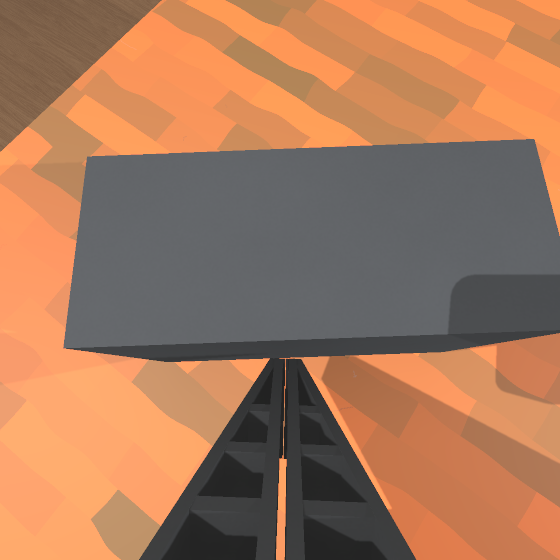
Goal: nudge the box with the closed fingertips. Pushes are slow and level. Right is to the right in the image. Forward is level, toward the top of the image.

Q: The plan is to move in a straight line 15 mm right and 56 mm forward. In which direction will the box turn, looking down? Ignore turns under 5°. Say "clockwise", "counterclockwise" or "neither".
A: neither
